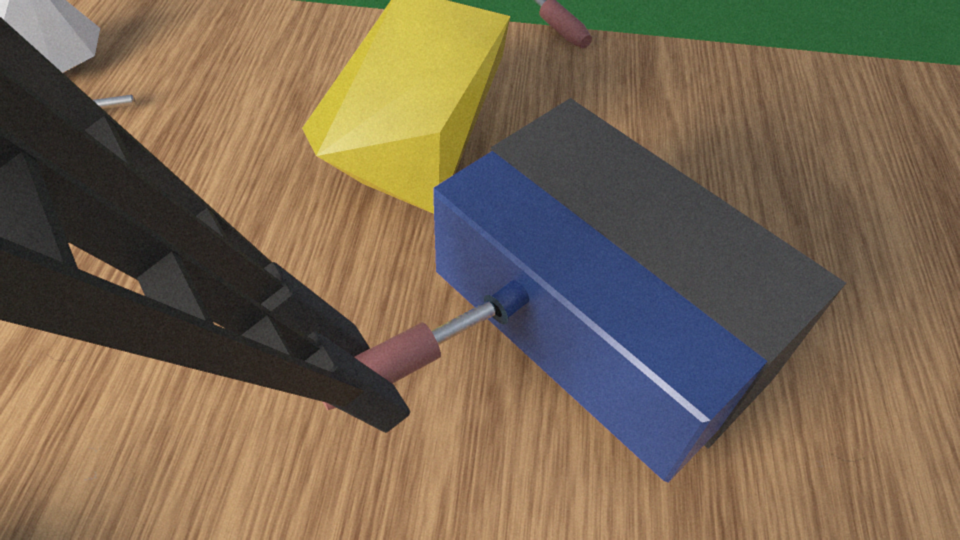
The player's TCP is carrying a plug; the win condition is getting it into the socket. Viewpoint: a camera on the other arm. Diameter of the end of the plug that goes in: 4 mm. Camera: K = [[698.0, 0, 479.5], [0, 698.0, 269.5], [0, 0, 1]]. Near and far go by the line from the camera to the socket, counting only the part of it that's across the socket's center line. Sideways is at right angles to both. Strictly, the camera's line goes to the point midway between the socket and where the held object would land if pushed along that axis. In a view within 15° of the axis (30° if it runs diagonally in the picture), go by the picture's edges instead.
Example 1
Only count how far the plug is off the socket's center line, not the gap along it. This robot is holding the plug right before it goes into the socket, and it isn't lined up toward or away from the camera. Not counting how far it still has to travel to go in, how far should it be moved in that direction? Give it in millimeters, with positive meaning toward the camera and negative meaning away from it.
-2.3 mm
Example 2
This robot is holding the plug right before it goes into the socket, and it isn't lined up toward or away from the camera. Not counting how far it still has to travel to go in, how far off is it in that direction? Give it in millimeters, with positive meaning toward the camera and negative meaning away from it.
+2.3 mm
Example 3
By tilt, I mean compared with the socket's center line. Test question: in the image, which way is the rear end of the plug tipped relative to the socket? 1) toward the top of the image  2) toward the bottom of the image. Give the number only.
1
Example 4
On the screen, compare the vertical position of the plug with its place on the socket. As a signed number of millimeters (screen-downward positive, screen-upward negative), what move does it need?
+1.0 mm
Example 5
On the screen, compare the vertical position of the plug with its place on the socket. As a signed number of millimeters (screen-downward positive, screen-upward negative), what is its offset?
-1.0 mm
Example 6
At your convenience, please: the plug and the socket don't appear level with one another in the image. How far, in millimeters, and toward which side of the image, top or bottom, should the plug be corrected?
Toward the bottom, 1.0 mm
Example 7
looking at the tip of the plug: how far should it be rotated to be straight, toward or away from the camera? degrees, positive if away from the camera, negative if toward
+4°
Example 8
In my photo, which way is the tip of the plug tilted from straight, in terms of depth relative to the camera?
Toward the camera
